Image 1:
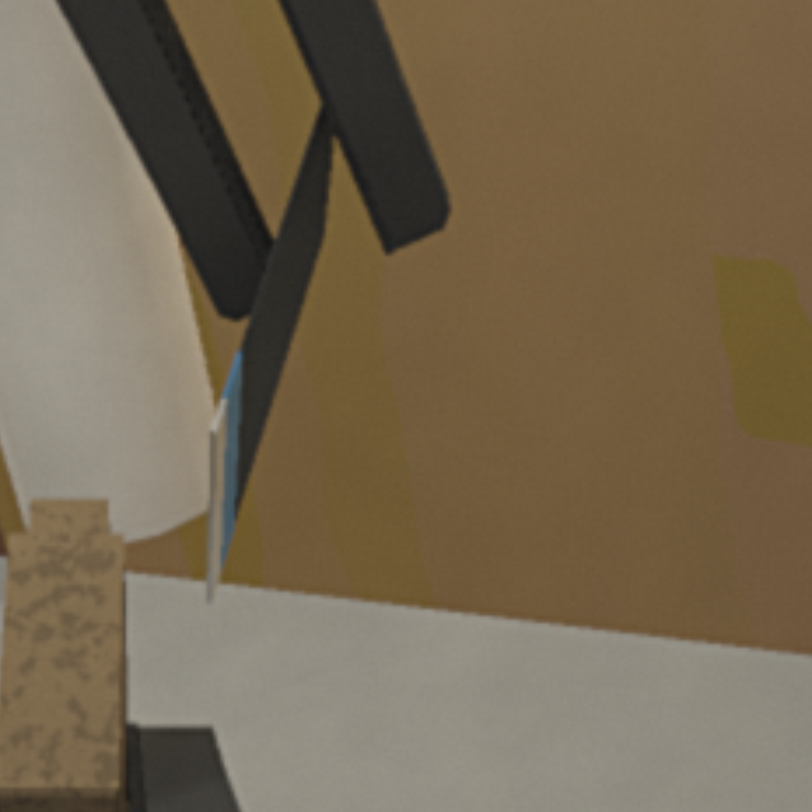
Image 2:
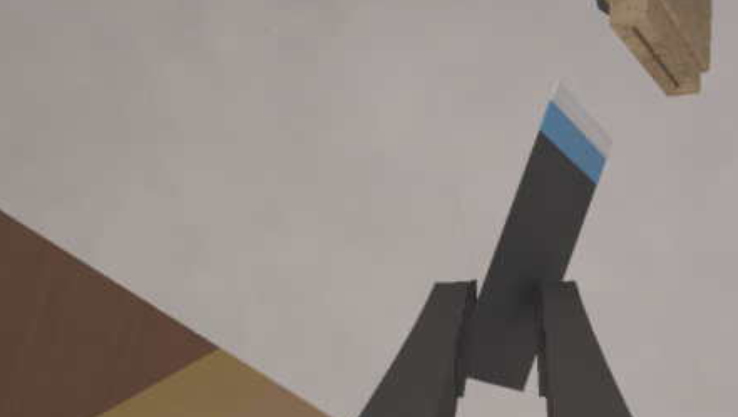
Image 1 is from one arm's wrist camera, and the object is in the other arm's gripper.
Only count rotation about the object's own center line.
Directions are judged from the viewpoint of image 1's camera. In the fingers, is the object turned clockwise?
yes
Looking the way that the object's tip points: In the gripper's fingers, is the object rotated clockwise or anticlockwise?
anticlockwise
